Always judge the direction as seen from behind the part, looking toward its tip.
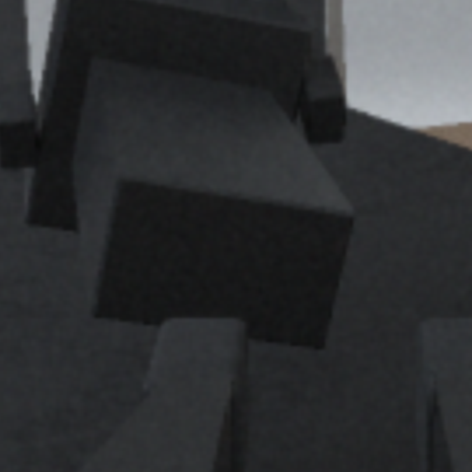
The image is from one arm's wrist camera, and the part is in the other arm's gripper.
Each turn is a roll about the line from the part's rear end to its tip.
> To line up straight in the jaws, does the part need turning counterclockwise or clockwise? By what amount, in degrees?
clockwise, 15°
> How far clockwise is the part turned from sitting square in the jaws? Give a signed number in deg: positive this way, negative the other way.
-15
